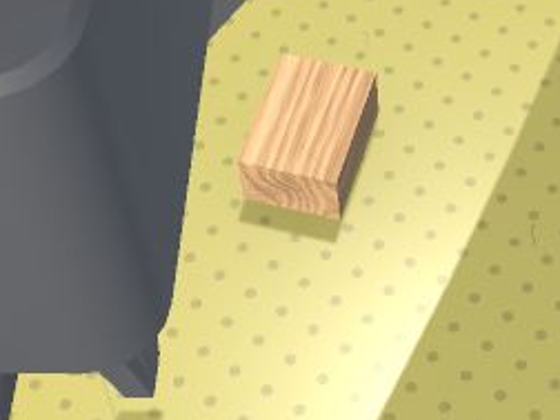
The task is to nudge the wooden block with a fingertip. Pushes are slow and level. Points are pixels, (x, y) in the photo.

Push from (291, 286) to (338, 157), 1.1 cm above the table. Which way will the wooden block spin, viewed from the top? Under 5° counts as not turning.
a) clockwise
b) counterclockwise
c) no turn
b
